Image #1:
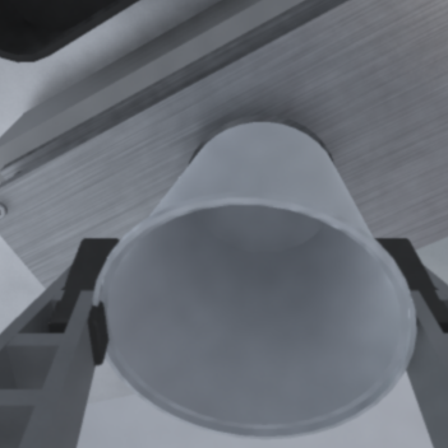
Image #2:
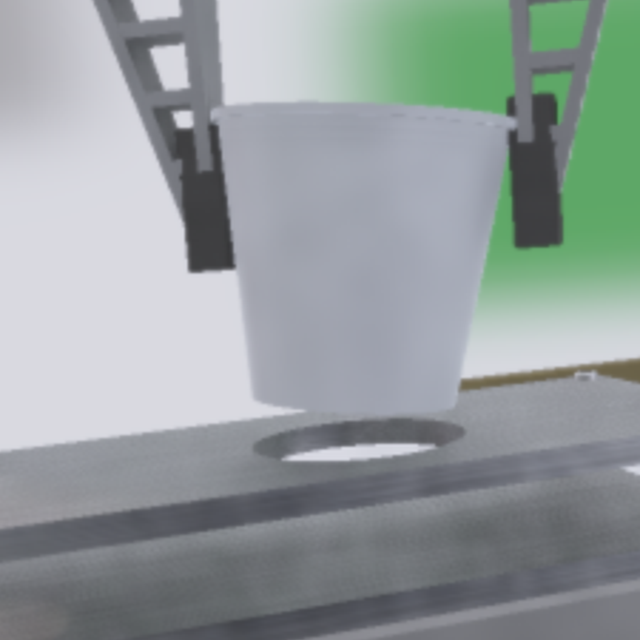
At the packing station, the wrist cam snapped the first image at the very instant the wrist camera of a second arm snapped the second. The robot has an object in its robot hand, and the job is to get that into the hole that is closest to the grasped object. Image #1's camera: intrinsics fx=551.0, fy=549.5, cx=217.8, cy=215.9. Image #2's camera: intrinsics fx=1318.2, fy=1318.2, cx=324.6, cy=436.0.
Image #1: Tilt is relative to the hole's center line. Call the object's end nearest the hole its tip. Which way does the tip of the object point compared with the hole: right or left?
Right
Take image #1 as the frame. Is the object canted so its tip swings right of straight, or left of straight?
Right
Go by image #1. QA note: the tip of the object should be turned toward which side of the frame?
Left
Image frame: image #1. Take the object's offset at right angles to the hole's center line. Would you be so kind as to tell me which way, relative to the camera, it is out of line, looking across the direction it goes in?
Toward the camera
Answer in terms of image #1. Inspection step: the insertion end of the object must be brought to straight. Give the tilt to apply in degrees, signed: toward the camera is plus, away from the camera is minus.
-2°
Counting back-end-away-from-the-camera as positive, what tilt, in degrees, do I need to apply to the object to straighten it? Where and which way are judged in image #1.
-2 degrees
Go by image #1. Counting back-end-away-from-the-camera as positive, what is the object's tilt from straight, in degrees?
2 degrees
